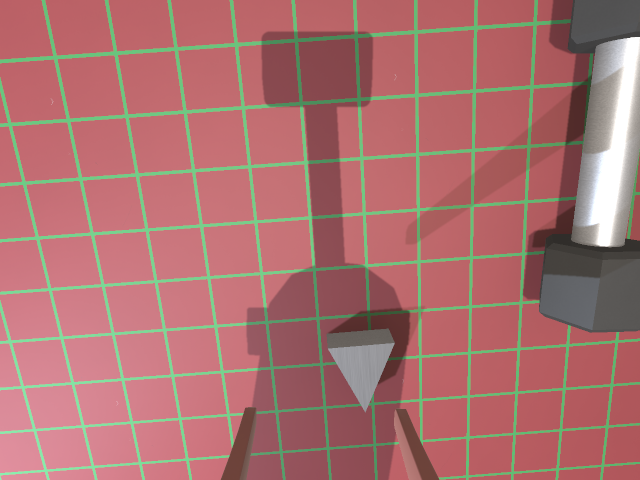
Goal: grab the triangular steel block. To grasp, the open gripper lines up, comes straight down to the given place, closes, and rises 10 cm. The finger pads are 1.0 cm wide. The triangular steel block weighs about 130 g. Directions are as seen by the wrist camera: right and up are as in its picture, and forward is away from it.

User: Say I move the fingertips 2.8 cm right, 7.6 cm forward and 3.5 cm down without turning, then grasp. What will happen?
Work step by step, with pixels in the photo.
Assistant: Open fingertips: (318, 416) and (414, 417)
Their height above the table: 0.8 cm
Way in: clear.
Between the pads: nothing. They close 0.7 cm to the side of it.
Answer: The fingers miss it, and close on air.
